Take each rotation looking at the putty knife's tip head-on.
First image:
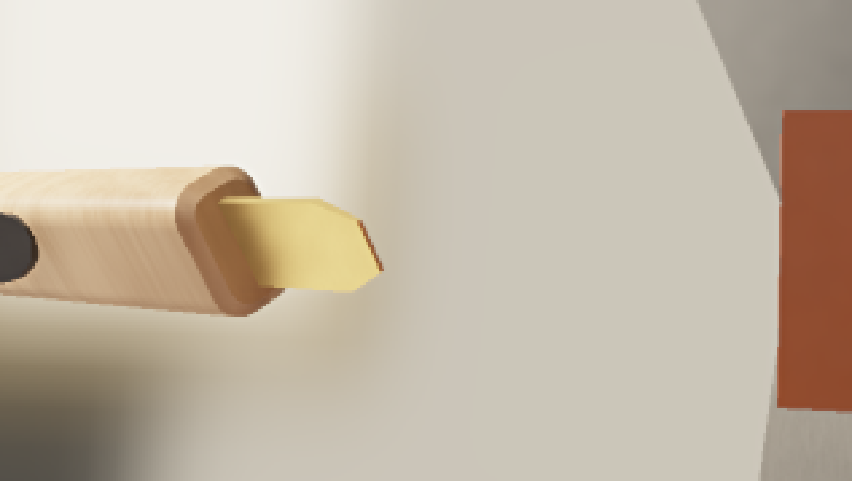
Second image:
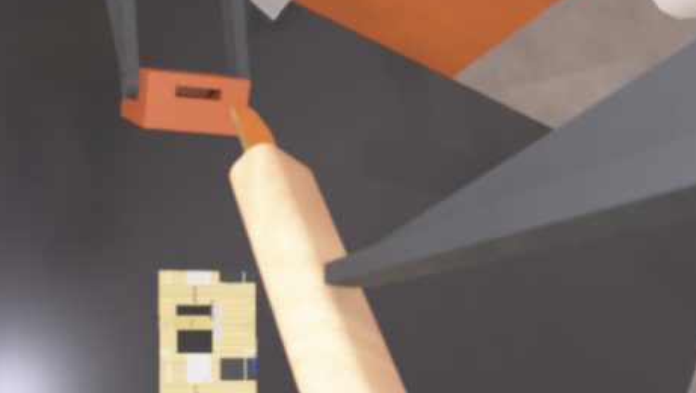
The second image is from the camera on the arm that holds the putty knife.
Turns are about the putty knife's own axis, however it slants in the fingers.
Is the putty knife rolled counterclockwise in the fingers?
yes

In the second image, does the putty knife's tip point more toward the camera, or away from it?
away
